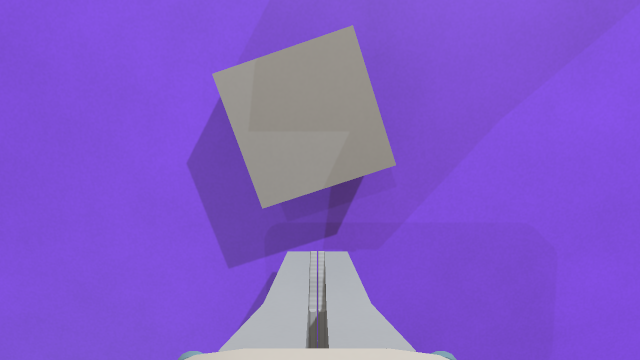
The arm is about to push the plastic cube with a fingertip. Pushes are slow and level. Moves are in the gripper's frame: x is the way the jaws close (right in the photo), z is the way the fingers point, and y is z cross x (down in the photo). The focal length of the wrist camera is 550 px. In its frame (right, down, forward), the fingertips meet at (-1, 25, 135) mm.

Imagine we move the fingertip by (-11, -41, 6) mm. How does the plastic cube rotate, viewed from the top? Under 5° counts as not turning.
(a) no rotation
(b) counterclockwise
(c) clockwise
c
